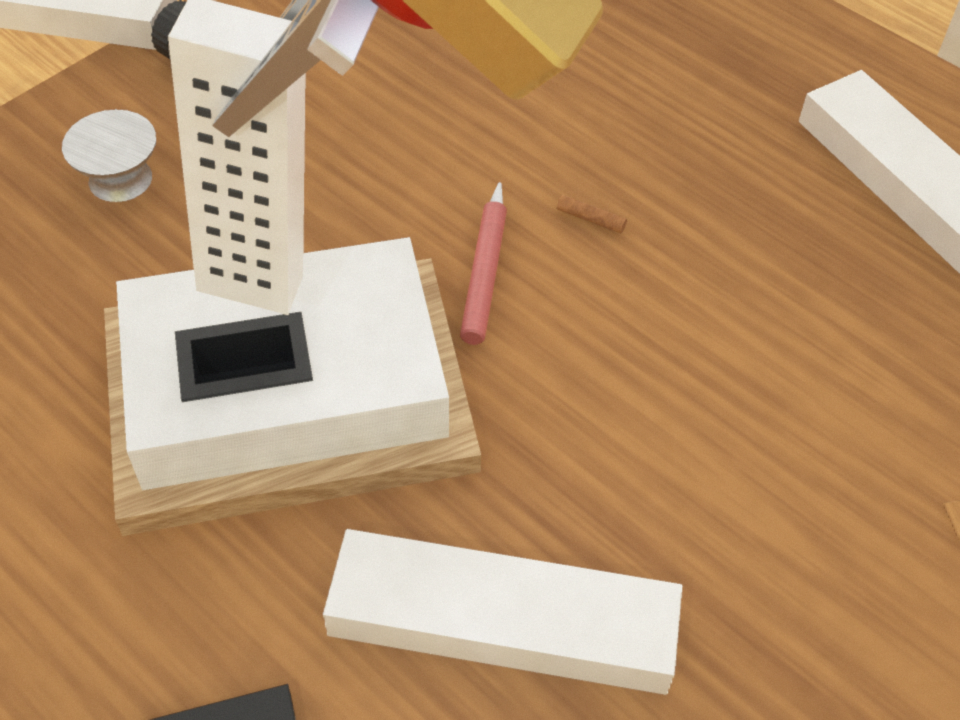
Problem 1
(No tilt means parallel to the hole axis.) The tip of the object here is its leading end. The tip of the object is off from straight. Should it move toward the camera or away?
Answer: toward
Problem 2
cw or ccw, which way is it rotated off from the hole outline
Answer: cw
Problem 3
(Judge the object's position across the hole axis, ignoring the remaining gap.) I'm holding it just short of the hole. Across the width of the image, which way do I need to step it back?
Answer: To the left.
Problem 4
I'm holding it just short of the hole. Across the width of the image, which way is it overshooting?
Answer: To the right.
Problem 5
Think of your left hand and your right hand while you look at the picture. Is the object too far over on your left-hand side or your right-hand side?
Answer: It's too far over on the right-hand side.
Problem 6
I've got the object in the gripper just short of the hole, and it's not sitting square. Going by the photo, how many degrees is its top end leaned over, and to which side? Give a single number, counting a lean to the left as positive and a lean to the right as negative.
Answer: -5°
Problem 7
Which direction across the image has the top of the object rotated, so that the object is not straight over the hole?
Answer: Right
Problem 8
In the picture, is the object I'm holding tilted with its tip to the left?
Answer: Yes
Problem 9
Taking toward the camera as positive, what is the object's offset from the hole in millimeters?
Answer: -8.8 mm
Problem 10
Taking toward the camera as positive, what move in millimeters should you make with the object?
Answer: 8.8 mm
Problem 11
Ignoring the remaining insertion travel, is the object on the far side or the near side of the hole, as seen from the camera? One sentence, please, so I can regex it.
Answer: It is on the far side.
